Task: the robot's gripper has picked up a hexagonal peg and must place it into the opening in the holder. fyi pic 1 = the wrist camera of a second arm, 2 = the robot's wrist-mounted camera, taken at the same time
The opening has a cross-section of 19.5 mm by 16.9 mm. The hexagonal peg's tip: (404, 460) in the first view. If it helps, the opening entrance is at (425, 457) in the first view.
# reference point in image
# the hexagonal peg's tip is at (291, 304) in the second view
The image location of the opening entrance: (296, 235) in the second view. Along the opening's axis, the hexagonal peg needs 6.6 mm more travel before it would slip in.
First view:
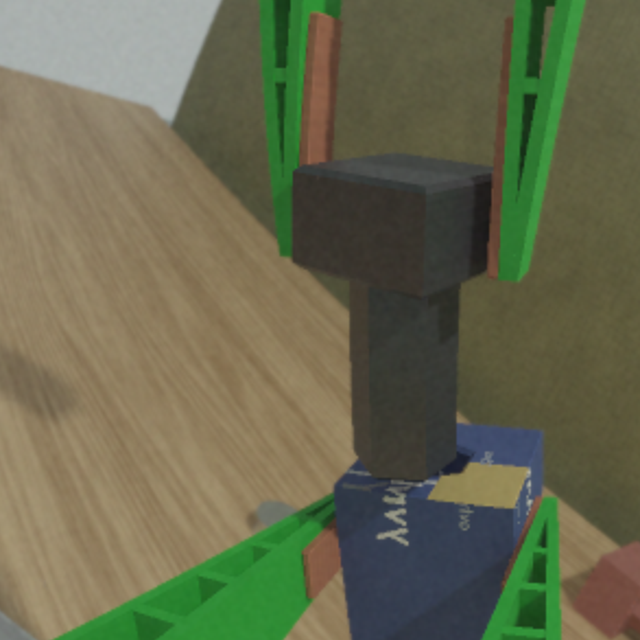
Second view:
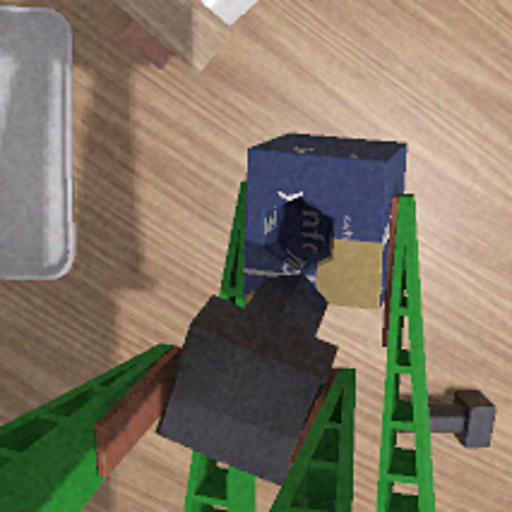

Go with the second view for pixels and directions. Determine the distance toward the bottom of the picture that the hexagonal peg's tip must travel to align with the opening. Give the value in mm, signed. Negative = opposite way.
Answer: -16.3

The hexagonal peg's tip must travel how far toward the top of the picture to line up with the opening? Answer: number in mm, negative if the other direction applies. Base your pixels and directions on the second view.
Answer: 16.3

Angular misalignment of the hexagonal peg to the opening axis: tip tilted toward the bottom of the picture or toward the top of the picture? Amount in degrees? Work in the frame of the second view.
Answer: Up, 5°

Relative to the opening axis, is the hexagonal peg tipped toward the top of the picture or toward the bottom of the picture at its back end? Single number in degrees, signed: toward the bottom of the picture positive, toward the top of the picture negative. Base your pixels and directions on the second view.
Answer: 5

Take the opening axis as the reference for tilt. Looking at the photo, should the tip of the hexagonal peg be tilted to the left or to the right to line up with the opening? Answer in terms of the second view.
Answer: To the right.

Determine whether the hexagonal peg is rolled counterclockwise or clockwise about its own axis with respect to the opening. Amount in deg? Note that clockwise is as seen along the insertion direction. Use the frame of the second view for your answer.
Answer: Clockwise, 18°

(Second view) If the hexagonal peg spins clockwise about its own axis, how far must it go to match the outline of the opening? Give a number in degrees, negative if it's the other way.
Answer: -18
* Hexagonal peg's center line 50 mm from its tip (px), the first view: (407, 190)
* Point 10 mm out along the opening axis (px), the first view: (424, 412)
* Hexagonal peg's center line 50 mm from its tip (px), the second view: (240, 402)
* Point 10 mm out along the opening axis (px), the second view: (286, 244)
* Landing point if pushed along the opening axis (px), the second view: (298, 297)
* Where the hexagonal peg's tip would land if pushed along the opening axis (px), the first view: (406, 492)

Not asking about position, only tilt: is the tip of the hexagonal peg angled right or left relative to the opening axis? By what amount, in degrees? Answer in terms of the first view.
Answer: Left, 1°
